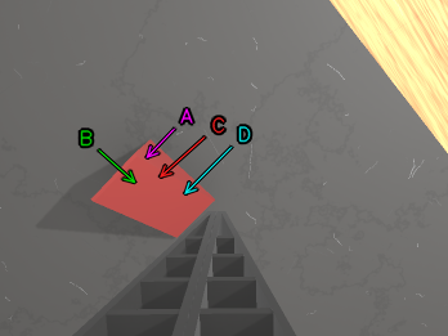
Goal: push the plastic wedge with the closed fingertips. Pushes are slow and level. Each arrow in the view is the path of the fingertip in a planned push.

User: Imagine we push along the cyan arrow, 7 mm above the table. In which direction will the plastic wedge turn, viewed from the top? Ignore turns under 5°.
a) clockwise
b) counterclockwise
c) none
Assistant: a
